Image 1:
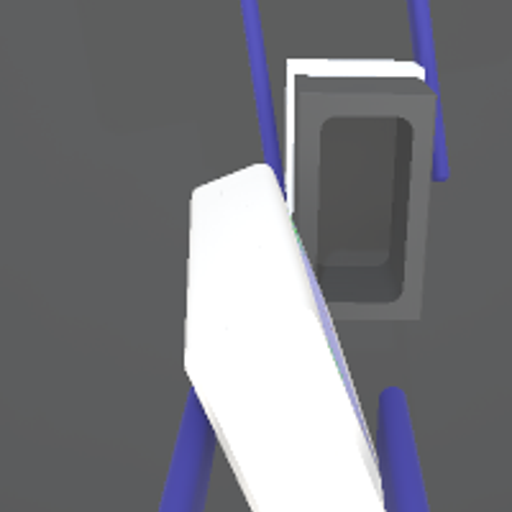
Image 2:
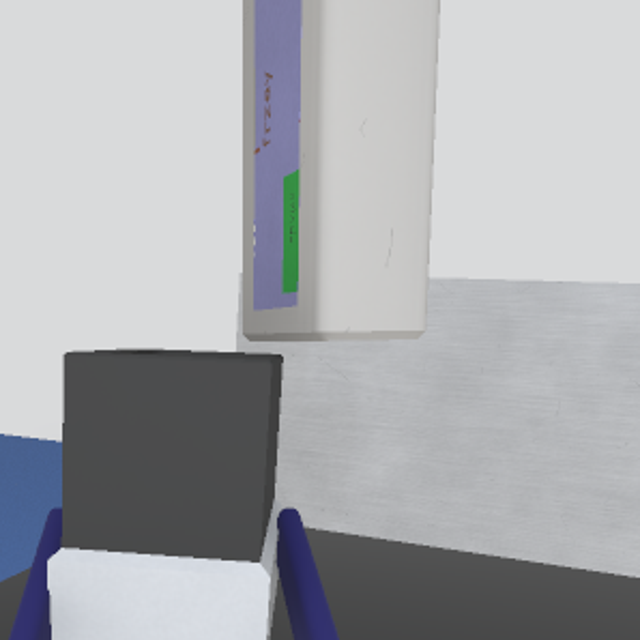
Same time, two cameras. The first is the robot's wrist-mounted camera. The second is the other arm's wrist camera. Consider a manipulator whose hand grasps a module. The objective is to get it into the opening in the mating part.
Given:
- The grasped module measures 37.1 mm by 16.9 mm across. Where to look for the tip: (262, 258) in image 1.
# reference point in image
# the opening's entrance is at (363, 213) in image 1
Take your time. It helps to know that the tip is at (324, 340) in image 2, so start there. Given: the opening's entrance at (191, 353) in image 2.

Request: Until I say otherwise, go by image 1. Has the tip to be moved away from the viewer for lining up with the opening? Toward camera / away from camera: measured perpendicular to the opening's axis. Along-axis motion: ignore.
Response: no
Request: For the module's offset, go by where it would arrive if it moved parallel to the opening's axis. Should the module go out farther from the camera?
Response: No
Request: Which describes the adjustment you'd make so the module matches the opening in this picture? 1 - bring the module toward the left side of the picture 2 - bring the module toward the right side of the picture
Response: 2
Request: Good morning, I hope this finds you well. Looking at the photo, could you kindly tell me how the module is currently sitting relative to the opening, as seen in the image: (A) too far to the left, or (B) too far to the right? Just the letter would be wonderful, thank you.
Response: A
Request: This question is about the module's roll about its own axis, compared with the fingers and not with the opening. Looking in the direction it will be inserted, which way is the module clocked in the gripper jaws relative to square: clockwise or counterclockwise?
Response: Counterclockwise
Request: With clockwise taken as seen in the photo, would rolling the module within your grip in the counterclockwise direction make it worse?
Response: Yes
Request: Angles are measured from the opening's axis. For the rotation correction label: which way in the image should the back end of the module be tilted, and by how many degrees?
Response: Left, 3°
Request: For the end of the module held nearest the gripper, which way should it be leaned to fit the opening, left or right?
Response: left
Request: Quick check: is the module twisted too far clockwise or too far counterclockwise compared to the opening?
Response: counterclockwise
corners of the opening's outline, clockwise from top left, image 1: (320, 115), (414, 117), (402, 303), (315, 302)
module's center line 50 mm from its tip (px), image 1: (280, 353)
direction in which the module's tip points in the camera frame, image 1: [-0.09, -0.39, 0.92]
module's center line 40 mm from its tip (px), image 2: (329, 67)
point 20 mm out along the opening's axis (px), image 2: (196, 216)
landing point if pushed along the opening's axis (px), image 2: (323, 357)
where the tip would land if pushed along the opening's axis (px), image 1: (262, 254)
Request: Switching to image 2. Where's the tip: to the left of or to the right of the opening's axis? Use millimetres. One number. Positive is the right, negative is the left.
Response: 21
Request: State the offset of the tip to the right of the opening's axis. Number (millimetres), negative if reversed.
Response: 21
